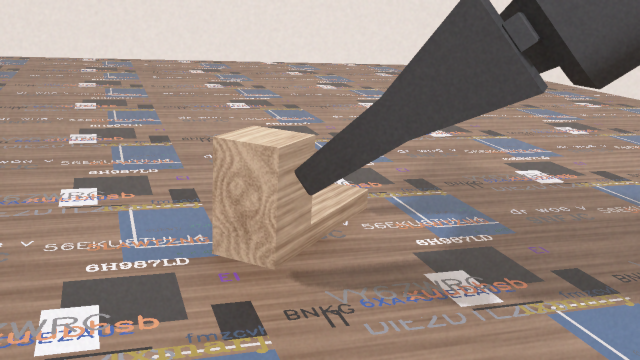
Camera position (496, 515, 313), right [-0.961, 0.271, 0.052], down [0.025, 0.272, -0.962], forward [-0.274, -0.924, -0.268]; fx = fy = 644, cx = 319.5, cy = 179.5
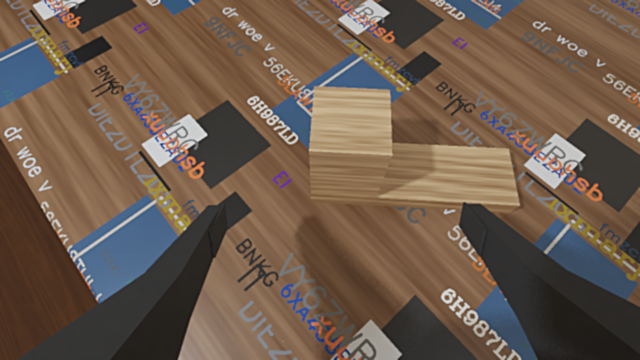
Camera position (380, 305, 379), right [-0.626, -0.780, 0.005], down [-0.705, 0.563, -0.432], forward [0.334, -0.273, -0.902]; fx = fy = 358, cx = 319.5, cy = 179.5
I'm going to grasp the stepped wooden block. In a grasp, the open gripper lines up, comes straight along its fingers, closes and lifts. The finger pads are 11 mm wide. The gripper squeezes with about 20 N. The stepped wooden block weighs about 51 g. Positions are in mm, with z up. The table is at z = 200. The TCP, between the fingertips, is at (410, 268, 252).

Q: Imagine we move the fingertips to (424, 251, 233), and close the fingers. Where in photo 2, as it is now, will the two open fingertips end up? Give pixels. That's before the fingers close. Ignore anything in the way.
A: (252, 183) and (448, 182)

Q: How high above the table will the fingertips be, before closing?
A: 33 mm

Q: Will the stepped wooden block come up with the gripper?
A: No.
